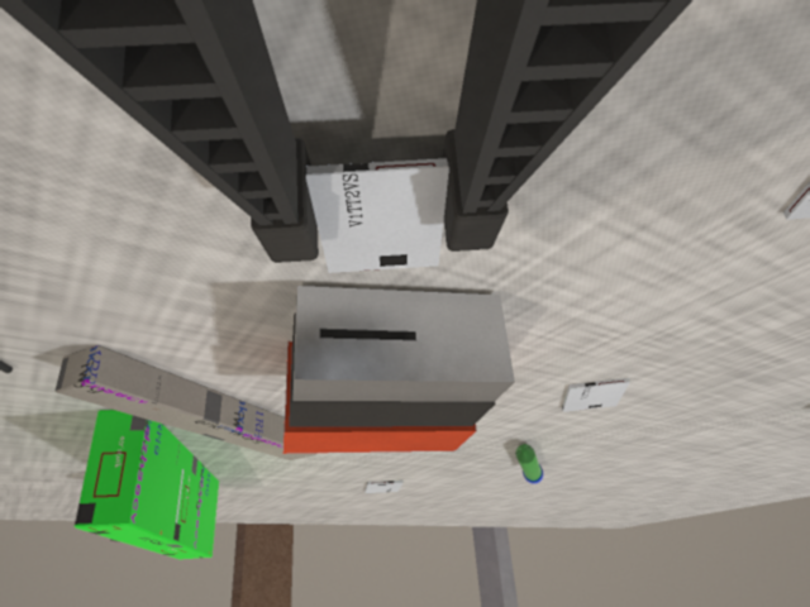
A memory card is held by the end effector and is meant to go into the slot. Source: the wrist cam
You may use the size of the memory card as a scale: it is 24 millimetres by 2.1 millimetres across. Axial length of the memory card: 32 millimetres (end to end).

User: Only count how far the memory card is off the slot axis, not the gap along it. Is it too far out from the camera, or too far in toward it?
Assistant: Too far out from the camera, 5.0 mm.
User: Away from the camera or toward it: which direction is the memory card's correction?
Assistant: Toward the camera.
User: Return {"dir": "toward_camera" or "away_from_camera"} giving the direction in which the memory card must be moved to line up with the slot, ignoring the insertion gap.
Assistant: {"dir": "toward_camera"}
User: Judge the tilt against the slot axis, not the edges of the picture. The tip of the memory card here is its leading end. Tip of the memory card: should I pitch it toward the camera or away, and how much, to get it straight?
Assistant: Toward, 5°
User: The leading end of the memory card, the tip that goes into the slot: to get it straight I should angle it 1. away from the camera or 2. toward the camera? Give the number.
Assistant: 2
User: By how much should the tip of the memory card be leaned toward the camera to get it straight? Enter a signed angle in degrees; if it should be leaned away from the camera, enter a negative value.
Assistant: 5°
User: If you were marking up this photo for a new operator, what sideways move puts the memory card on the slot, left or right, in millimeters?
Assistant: Right, 1.6 mm
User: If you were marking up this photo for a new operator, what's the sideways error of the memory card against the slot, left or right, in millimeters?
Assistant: Left, 1.6 mm
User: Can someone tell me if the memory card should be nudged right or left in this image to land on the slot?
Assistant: It should be nudged right.
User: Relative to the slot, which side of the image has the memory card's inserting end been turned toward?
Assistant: Right
